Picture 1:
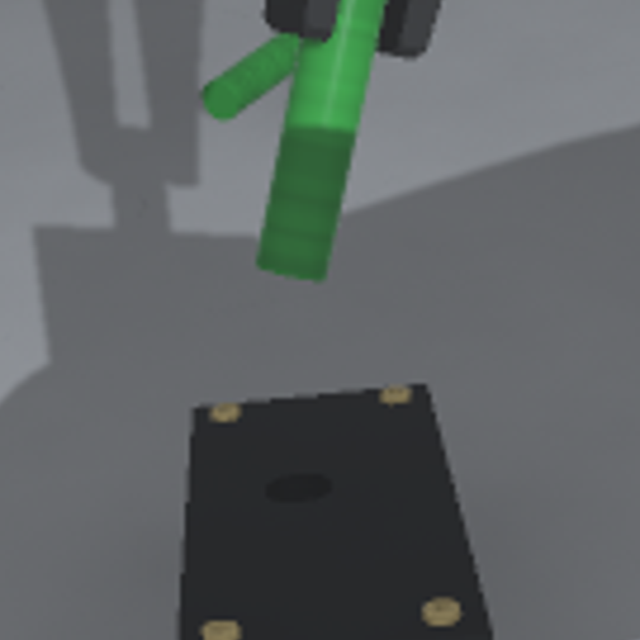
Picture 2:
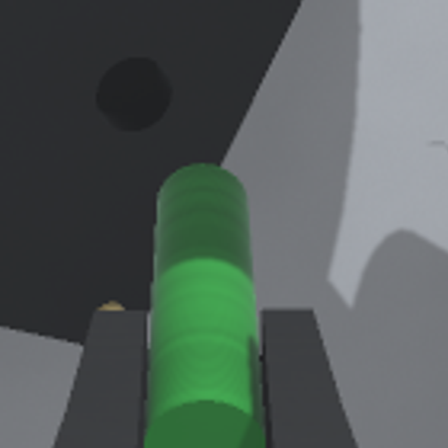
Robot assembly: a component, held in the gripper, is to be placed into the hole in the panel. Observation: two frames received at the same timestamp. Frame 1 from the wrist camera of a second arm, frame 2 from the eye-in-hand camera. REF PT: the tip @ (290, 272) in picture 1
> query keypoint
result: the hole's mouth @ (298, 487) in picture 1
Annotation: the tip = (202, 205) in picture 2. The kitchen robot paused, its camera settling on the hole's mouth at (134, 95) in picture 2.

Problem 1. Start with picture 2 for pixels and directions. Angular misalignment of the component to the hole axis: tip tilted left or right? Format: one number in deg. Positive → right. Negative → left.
19.5
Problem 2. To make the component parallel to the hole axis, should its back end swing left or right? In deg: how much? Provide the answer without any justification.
19.5° right
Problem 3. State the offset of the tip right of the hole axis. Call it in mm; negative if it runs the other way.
-1.9
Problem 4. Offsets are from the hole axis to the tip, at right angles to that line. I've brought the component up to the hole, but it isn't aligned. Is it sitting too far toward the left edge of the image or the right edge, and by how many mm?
The left edge, 1.9 mm
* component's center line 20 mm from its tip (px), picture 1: (321, 122)
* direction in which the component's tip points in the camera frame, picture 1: [-0.19, 0.93, 0.31]
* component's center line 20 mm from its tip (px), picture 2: (203, 304)
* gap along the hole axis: 31.3 mm
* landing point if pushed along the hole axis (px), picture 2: (120, 95)
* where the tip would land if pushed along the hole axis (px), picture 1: (310, 484)
